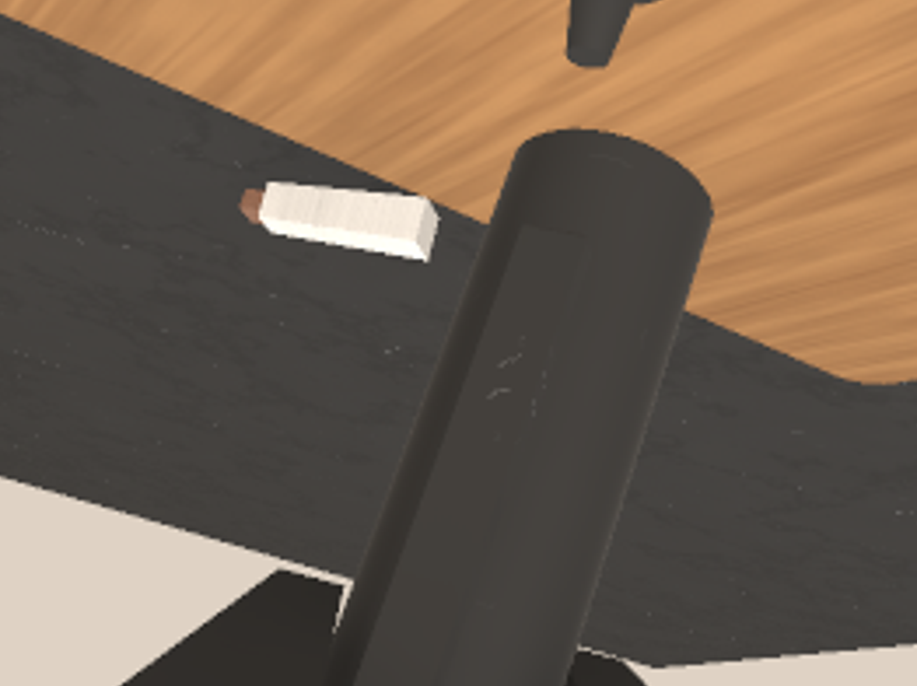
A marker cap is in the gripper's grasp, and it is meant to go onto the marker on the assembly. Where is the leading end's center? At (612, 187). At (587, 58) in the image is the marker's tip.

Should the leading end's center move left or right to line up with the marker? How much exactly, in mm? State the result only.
4.4 mm left
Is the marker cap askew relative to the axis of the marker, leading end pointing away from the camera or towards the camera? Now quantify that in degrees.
7° away
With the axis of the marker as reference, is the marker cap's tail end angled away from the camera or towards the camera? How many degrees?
7° towards
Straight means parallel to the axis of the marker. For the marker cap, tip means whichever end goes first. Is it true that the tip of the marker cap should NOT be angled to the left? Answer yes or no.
no
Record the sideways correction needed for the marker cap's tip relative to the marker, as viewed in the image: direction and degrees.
Left, 5°
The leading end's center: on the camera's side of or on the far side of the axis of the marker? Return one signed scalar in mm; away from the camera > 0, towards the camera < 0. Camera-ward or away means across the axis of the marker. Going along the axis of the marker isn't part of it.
-0.4
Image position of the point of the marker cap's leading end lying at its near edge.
(628, 135)
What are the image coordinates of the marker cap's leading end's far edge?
(598, 235)
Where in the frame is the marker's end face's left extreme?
(565, 53)
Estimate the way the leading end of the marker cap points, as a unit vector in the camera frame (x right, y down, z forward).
[0.34, -0.86, 0.37]
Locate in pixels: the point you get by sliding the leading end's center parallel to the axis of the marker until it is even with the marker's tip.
(641, 67)
